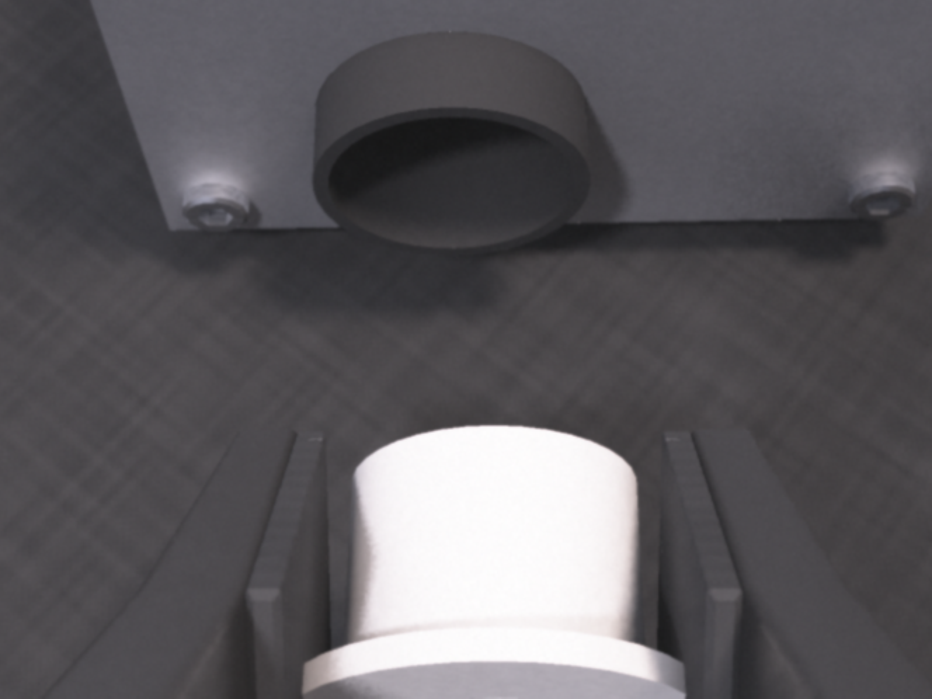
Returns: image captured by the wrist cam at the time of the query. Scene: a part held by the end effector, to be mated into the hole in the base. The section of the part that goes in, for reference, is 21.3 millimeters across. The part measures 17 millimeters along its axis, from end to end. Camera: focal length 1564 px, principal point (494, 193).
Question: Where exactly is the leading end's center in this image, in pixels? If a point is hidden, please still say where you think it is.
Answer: (494, 488)
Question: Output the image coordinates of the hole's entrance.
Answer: (451, 186)
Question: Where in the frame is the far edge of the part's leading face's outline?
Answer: (493, 541)
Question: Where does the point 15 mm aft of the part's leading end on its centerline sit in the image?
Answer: (494, 690)
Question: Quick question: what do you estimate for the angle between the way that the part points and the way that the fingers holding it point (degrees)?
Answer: 43 deg
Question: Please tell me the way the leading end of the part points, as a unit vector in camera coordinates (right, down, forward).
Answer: [0.00, -0.83, 0.56]
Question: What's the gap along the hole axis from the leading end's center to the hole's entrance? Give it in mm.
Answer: 30.0 mm
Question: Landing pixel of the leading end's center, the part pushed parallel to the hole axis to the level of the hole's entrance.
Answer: (486, 152)
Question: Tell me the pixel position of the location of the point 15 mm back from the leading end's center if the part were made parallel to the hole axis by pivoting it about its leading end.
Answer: (498, 692)
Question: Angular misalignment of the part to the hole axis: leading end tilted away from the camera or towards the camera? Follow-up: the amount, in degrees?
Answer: Away, 2 deg
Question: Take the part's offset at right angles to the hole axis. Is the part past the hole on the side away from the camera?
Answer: No
